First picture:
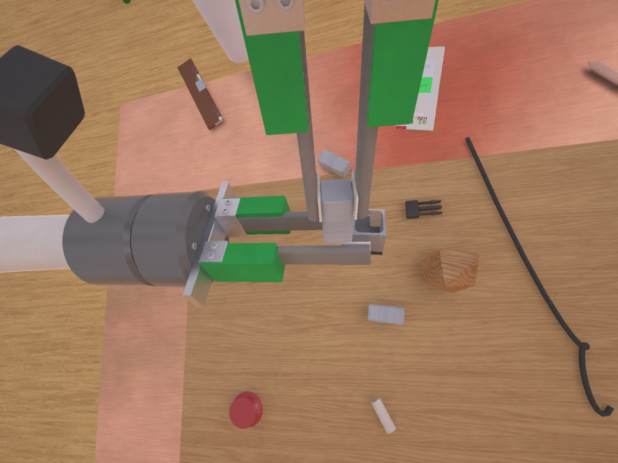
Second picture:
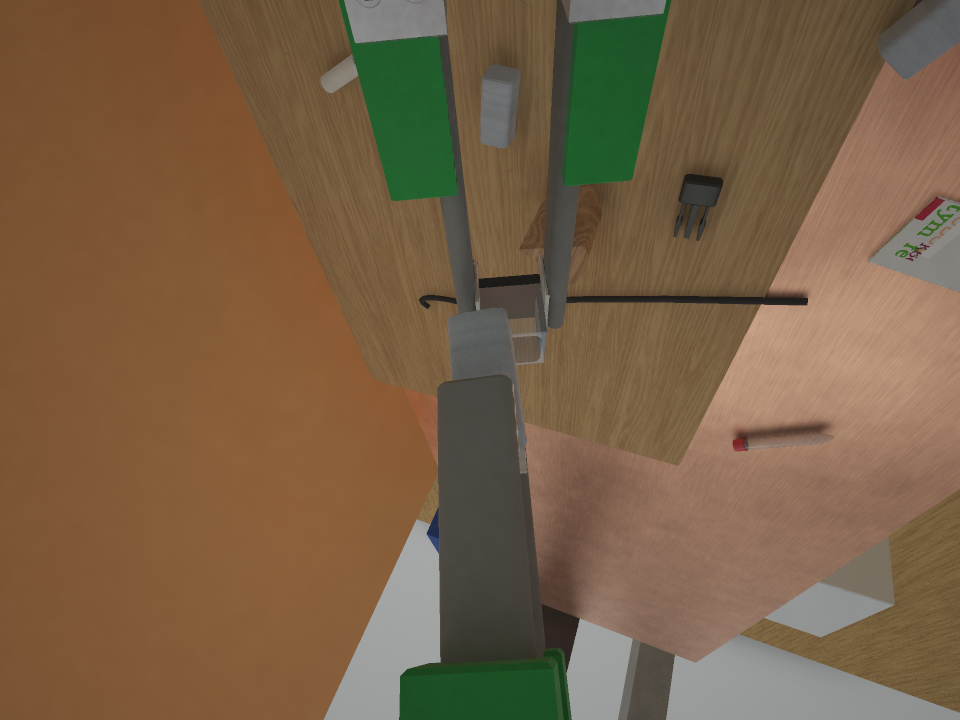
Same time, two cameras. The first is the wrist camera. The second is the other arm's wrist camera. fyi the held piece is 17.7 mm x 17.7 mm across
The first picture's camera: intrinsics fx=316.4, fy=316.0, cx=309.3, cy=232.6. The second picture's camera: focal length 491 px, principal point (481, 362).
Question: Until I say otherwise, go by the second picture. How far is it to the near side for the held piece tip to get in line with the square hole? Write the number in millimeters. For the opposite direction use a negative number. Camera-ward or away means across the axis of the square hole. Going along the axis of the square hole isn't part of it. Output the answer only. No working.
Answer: -19.9

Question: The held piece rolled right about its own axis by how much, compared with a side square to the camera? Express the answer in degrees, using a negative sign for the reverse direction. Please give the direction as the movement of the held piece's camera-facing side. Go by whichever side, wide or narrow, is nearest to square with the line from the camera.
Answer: -7

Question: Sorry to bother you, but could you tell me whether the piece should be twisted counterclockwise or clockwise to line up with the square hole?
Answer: Clockwise

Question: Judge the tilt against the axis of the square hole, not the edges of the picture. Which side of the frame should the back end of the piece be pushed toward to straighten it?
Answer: Left

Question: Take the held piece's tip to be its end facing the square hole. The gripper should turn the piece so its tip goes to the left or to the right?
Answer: So the tip goes to the right.
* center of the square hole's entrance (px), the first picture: (368, 221)
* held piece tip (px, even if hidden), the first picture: (337, 232)
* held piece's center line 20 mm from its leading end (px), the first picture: (336, 211)
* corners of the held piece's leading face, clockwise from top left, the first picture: (323, 223), (348, 222), (351, 242), (325, 243)
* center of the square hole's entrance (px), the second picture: (514, 351)
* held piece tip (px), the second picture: (480, 325)
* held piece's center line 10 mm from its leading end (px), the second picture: (483, 353)
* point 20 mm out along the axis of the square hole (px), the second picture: (520, 404)
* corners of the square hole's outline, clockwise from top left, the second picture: (487, 339), (542, 335), (540, 361), (489, 365)
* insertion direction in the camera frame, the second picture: [-0.05, -0.88, 0.48]
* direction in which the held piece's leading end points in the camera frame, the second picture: [-0.09, -0.87, 0.48]
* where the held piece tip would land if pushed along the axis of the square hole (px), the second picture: (479, 321)
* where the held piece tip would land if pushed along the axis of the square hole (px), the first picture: (337, 233)

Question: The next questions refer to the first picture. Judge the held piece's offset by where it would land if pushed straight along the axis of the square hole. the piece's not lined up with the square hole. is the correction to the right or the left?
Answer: to the right

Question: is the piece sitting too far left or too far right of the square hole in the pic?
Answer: too far left
